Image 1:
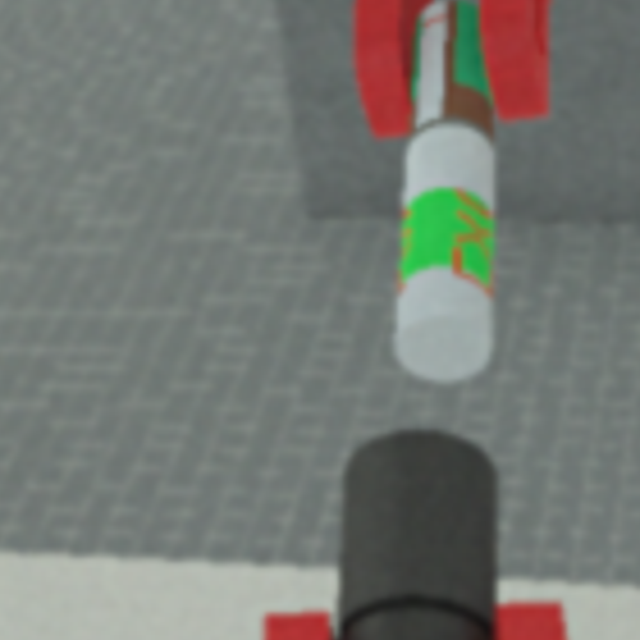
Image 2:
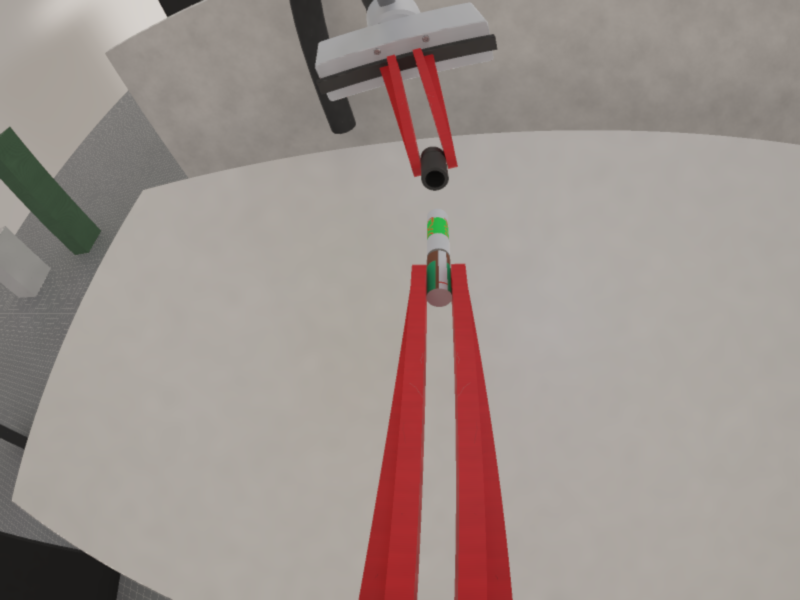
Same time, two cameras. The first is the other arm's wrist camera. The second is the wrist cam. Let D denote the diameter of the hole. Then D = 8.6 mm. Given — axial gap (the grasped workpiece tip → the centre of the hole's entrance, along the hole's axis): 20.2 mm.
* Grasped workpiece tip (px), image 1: (443, 349)
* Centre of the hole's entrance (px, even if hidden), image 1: (420, 475)
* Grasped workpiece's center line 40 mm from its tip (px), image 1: (453, 70)
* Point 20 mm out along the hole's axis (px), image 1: (423, 296)
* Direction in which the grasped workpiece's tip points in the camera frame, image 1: [-0.12, 0.86, -0.50]
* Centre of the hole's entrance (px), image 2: (435, 179)
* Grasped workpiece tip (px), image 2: (437, 217)
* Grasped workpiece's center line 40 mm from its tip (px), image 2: (439, 283)
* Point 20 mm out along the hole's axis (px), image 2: (437, 202)
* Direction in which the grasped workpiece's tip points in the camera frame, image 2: [0.07, -0.70, 0.71]
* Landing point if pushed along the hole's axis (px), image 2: (435, 193)
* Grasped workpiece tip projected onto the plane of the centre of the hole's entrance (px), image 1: (441, 528)
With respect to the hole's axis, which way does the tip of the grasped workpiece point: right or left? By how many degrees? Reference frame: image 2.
Right, 2°
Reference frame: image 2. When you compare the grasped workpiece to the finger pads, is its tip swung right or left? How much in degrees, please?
0°
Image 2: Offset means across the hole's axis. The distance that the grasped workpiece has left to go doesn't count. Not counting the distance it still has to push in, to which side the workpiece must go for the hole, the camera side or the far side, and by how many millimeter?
To the camera side, 7.0 mm.
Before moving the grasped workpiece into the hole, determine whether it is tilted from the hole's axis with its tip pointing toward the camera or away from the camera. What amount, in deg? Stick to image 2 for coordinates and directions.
Toward, 1°
